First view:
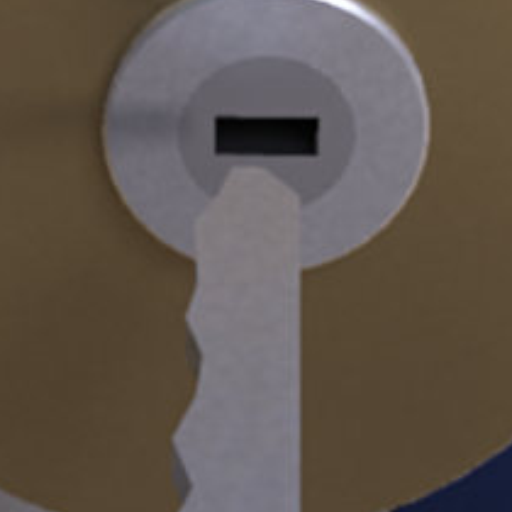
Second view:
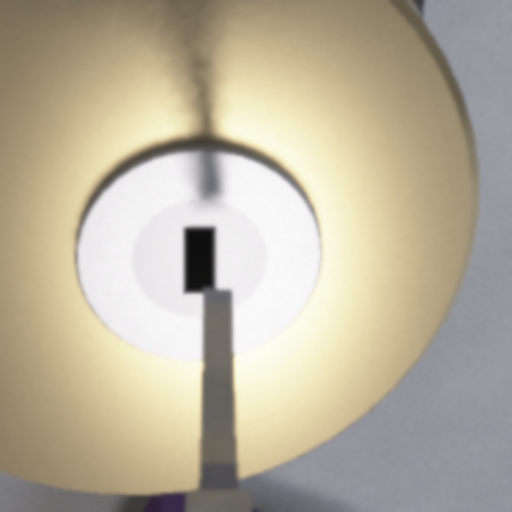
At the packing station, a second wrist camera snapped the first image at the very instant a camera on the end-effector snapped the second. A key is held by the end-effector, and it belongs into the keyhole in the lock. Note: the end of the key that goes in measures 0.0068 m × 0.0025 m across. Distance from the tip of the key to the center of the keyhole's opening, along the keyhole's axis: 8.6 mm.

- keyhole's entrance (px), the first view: (266, 136)
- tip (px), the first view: (247, 183)
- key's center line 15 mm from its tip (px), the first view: (238, 337)
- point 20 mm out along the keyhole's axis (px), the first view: (278, 312)
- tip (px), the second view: (217, 299)
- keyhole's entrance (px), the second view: (199, 260)
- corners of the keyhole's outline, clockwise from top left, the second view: (182, 225), (216, 225), (216, 293), (183, 294)
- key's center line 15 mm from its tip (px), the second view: (218, 410)
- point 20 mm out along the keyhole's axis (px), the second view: (204, 405)
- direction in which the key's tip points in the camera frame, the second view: [-0.02, -0.27, 0.96]
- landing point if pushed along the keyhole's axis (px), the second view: (214, 244)
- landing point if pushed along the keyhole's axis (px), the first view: (244, 118)
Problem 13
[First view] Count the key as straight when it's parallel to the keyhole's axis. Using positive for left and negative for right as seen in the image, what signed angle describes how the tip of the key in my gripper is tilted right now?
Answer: -3°
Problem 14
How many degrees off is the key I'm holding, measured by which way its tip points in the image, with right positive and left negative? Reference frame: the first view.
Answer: 3°
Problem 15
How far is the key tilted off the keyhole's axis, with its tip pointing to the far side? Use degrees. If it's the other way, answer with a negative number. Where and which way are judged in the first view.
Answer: -1
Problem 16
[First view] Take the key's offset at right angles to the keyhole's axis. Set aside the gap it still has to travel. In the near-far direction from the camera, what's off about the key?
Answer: It's too near the camera.
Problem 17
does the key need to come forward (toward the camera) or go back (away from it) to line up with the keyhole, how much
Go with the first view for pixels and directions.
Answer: back, 1.5 mm
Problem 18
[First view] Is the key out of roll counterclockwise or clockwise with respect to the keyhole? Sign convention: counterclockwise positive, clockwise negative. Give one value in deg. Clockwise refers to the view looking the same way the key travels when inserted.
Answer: 0
